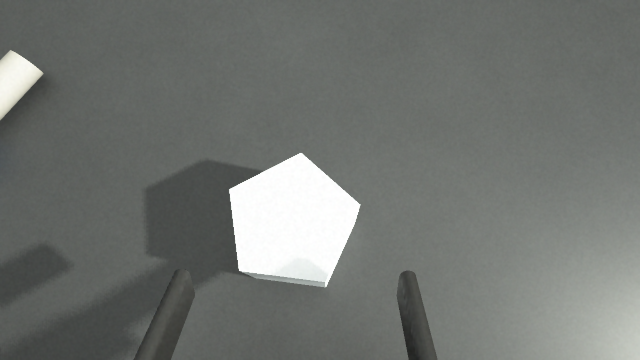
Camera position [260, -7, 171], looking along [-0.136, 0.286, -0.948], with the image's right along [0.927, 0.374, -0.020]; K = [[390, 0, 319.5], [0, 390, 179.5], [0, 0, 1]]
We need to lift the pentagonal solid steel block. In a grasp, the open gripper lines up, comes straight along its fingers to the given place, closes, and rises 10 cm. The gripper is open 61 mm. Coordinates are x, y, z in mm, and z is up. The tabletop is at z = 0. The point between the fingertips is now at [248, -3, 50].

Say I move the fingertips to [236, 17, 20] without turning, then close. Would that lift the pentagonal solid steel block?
Yes
